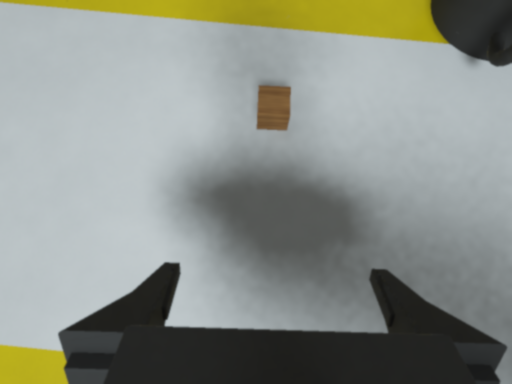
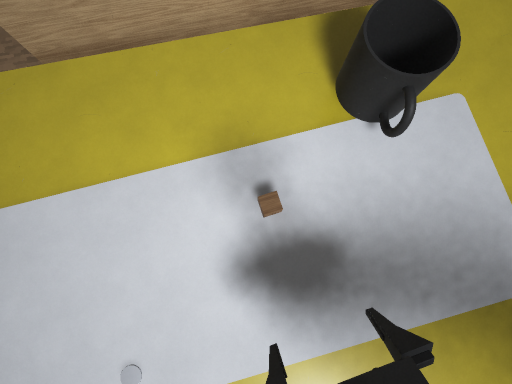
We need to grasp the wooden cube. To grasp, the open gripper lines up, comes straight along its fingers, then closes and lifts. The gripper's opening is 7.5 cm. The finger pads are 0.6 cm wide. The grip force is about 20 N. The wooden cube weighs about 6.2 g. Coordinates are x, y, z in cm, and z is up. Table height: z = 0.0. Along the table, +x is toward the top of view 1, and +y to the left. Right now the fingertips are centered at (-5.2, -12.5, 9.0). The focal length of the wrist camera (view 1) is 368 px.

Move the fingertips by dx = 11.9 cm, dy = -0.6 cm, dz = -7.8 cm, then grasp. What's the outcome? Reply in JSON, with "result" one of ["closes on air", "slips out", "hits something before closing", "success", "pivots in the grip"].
{"result": "success"}
